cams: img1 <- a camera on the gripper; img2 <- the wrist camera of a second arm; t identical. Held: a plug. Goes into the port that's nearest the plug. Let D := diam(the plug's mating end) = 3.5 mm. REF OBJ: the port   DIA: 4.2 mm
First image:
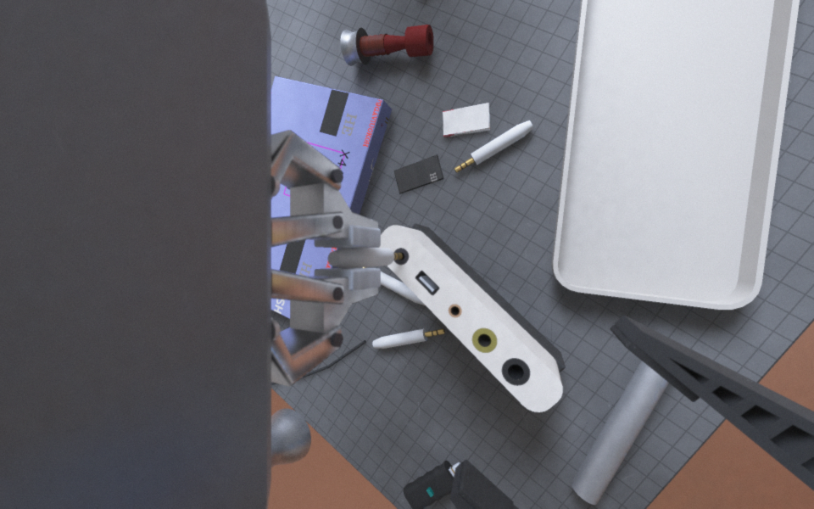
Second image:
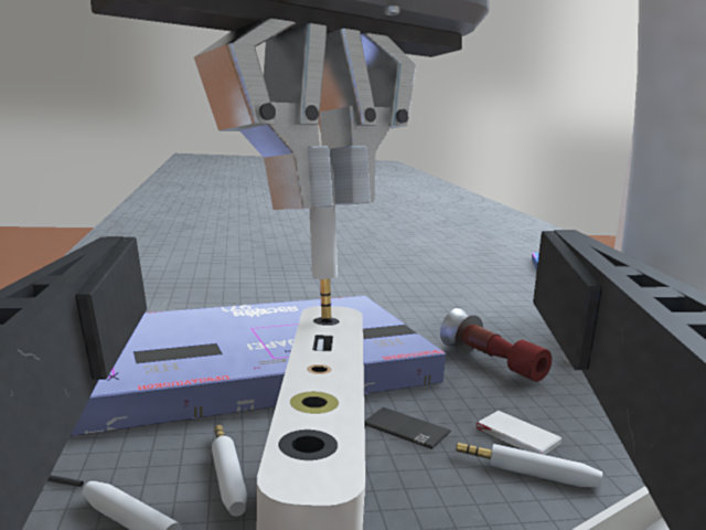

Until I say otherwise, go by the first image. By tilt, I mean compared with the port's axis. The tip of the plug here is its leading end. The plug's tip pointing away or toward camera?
toward
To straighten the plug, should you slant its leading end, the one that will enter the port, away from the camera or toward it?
away
